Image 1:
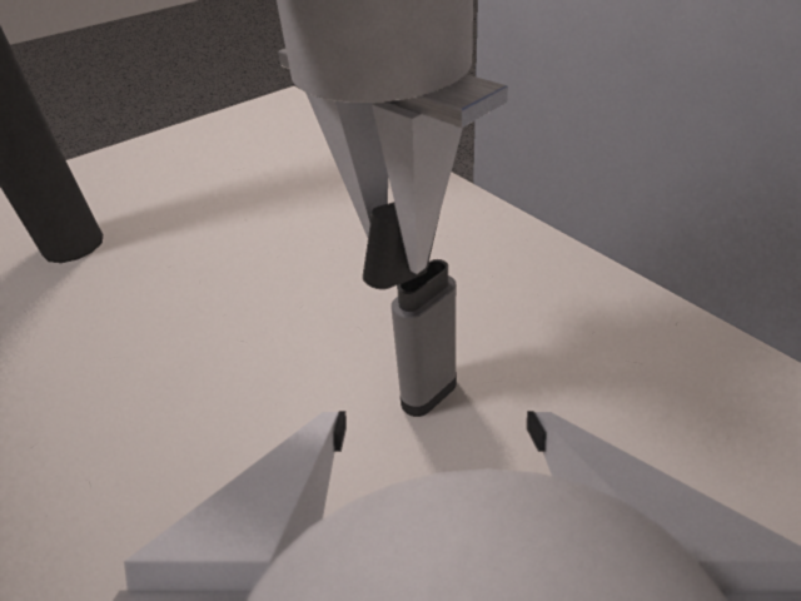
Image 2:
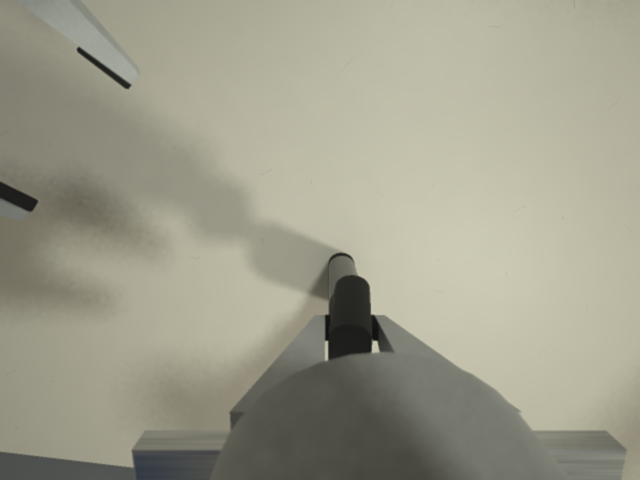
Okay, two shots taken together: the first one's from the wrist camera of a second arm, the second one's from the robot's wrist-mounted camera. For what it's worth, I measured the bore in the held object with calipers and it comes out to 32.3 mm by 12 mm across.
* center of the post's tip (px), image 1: [423, 275]
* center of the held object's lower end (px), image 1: [395, 273]
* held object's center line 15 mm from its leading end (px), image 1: [400, 245]
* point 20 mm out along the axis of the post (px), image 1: [421, 242]
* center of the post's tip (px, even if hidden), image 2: [348, 334]
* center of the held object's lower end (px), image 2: [351, 309]
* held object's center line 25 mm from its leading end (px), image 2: [349, 349]
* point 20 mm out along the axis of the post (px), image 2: [351, 355]
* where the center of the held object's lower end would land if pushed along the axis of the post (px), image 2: [349, 299]
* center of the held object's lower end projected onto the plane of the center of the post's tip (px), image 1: [397, 294]
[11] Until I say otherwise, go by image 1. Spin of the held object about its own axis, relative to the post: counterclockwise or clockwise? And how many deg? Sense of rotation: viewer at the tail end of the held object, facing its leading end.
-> clockwise, 1°
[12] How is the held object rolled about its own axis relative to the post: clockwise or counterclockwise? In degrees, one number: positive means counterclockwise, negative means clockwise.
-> -1
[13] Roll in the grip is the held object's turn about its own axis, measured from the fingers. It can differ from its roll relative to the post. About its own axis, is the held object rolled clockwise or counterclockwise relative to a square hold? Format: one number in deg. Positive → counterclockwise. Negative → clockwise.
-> 0
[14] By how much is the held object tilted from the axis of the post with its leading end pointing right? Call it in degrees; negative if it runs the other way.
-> -13
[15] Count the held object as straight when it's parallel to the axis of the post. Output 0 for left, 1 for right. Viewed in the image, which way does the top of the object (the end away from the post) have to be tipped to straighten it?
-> 0
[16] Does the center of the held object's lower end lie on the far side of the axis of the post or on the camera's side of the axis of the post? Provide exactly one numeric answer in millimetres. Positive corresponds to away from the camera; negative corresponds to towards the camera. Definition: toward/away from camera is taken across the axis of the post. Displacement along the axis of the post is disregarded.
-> -11.9
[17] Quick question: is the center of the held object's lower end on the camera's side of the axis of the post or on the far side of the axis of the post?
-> camera's side
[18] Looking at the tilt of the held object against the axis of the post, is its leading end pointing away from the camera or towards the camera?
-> towards
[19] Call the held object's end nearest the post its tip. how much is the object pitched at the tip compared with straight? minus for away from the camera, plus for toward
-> +6°
